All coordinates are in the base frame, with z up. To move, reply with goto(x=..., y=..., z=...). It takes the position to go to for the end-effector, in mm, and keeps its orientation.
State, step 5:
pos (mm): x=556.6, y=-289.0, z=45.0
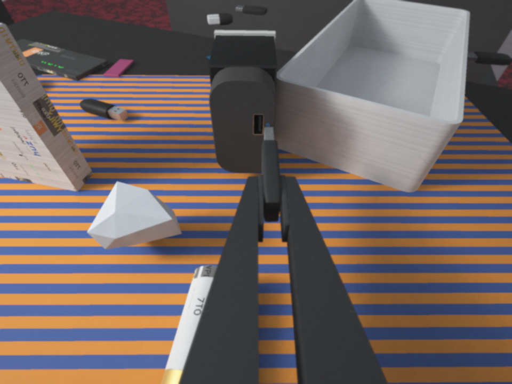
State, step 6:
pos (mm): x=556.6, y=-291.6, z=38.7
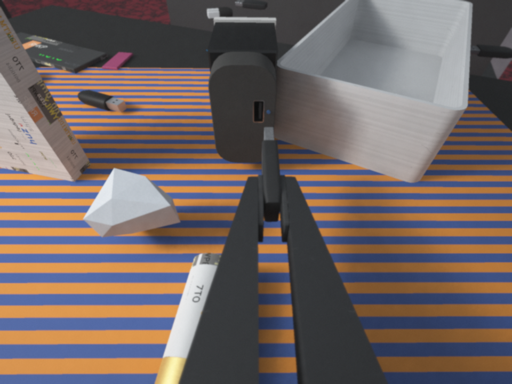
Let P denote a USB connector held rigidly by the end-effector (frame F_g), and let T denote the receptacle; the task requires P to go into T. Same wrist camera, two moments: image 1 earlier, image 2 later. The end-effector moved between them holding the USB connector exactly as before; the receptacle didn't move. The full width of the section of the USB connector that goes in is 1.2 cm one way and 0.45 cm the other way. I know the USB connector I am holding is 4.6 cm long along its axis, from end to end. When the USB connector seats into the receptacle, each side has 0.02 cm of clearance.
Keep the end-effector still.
goto(x=556.6, y=-291.6, z=38.7)
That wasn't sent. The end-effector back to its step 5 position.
goto(x=556.6, y=-289.0, z=45.0)
